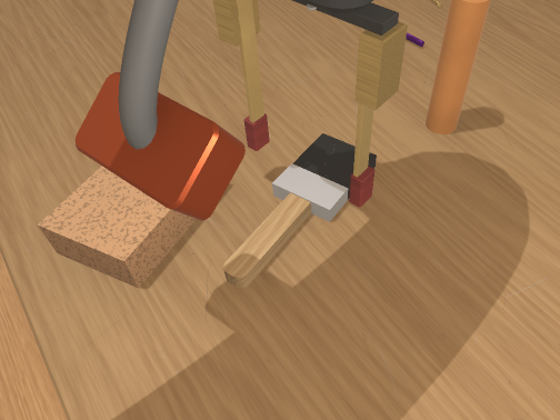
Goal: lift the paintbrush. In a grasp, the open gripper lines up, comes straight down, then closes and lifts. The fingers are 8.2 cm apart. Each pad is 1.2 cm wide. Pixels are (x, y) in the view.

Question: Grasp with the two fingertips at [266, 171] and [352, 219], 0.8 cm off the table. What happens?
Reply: It's held firmly, and lifts cleanly.
